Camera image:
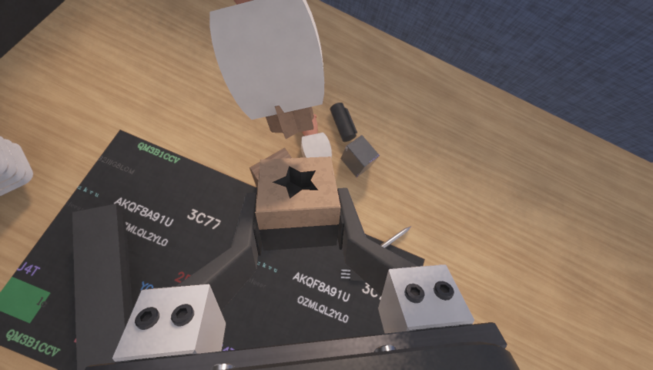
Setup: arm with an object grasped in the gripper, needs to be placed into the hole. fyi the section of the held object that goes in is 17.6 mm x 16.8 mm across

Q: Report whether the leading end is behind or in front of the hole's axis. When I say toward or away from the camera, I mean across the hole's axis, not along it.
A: behind
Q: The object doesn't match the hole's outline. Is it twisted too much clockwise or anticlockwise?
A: clockwise
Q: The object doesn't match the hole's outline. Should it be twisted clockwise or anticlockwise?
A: anticlockwise
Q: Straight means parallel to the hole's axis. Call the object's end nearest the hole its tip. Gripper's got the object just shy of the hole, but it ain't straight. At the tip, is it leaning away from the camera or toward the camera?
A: Toward
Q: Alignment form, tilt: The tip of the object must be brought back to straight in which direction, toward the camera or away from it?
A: The tip must be brought back 10° away from the camera.
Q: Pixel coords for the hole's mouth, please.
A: [297, 180]
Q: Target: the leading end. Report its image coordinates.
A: [294, 127]
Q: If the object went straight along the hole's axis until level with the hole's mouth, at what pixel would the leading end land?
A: [296, 159]
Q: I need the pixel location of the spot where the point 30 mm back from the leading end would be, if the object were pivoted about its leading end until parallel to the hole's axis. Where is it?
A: [290, 41]
